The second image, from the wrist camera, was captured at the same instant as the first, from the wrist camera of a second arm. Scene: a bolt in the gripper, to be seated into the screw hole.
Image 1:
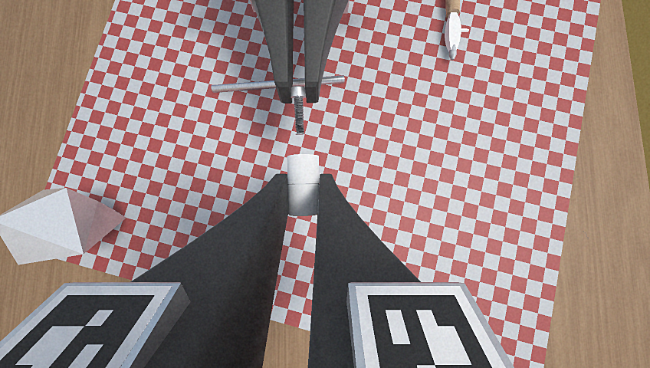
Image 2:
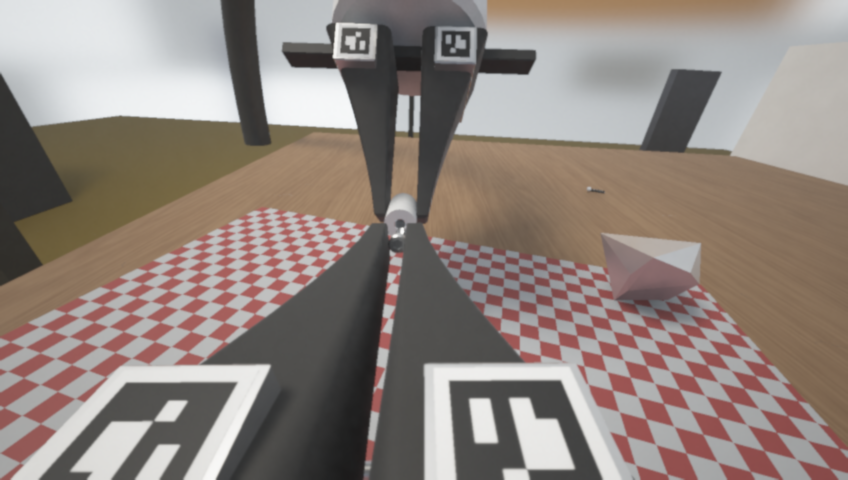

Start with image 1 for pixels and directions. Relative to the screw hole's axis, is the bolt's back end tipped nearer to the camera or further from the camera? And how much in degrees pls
11 degrees nearer

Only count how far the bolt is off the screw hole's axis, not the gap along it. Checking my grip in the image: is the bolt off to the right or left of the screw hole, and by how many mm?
Left, 1.1 mm

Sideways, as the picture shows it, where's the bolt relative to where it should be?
Too far left
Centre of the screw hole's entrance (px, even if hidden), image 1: [303, 156]
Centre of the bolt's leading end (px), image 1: [299, 134]
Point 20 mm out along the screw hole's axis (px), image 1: [302, 109]
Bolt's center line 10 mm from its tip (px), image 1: [298, 109]
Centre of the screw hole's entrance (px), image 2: [400, 224]
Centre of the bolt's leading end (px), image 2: [401, 232]
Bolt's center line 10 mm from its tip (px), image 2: [399, 238]
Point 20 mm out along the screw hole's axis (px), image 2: [396, 245]
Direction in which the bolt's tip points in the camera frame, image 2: [-0.01, -0.23, 0.97]
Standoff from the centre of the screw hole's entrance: 9.2 mm
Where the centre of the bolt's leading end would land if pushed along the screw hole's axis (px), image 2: [402, 223]
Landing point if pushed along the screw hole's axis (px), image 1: [300, 156]

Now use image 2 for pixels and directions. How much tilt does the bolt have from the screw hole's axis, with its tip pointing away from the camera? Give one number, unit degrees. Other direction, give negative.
11

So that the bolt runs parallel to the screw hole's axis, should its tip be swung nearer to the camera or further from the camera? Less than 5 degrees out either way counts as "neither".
Nearer
